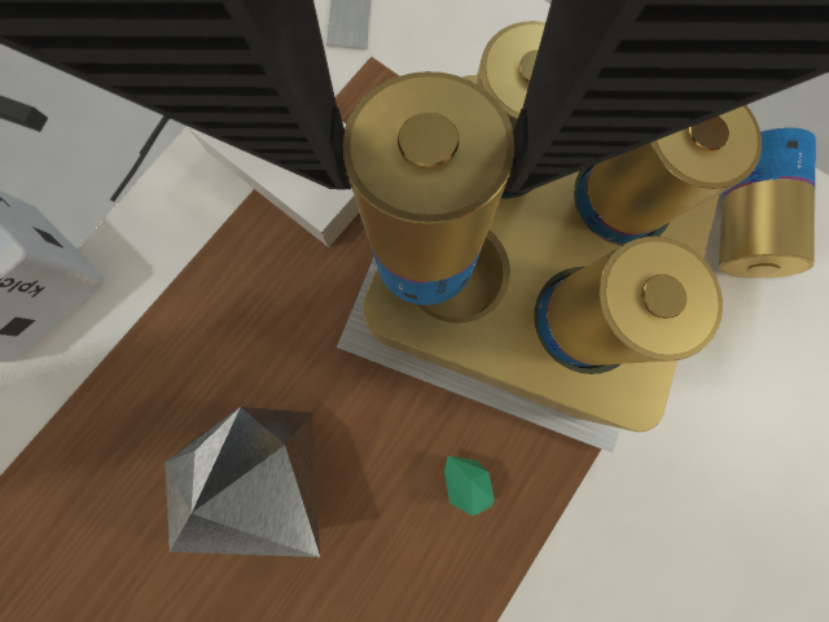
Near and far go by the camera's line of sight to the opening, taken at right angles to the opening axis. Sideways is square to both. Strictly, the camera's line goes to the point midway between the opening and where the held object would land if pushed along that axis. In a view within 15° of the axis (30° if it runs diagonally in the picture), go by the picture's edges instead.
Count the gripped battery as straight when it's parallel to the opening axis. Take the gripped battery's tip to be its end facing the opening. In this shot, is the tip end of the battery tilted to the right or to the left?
It's tilted to the right.
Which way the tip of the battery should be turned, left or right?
It should be turned to the left.
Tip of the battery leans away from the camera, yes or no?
No
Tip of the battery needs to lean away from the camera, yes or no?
Yes
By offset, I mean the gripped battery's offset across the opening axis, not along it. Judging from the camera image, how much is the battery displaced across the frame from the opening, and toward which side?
11.5 mm toward the left
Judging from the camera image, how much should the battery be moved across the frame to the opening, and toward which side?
11.5 mm toward the right
